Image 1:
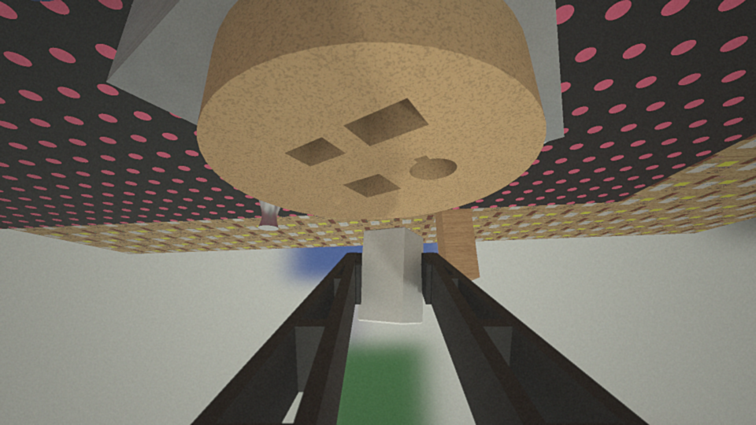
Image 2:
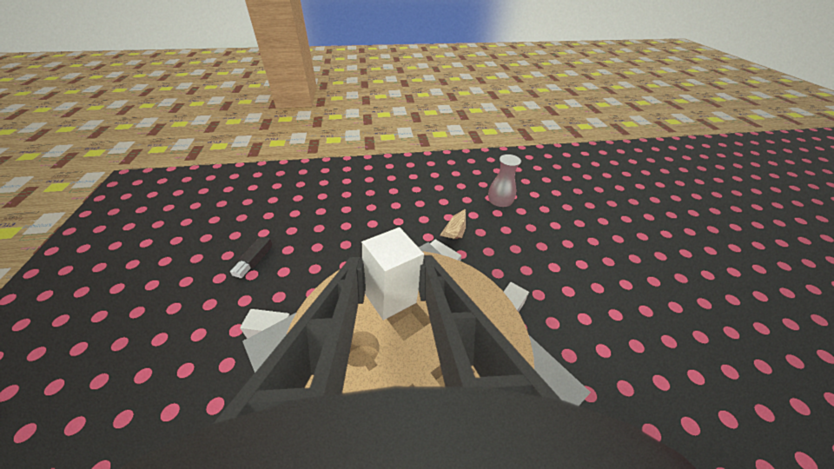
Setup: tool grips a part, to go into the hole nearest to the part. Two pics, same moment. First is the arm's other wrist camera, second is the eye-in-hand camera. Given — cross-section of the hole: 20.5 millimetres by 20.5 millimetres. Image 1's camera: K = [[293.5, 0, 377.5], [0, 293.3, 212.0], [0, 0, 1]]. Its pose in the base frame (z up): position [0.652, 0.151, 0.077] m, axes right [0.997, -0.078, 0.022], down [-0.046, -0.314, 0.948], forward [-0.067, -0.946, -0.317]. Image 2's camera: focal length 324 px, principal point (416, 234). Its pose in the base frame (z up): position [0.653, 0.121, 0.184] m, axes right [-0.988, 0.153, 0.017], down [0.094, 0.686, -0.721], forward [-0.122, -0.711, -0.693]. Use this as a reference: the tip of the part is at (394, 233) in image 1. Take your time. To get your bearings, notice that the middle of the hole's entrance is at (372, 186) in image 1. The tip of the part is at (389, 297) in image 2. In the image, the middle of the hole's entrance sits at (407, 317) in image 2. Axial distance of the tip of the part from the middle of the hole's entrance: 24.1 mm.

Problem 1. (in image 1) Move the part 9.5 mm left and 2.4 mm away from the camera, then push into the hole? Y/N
No. Tilt the part's back end 4.5 degrees right, pivoting on its tip. Twist it 2.1 degrees counterclockwise, as seen from its back end. Then make that move, and guide it straight in.
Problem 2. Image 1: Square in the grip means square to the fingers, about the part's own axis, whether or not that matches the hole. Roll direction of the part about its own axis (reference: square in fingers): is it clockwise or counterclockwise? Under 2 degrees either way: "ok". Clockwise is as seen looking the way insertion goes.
Counterclockwise
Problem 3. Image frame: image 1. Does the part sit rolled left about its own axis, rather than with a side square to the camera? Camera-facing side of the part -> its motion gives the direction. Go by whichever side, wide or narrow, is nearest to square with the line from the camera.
Yes
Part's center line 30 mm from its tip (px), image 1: (391, 303)
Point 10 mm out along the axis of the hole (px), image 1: (372, 206)
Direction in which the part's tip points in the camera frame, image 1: [0.06, -0.95, 0.31]
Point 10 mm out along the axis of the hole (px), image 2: (407, 308)
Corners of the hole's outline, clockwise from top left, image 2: (383, 314), (411, 297), (433, 321), (403, 341)
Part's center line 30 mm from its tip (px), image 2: (392, 258)
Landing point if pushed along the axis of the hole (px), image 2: (391, 322)
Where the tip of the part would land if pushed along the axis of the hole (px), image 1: (392, 184)
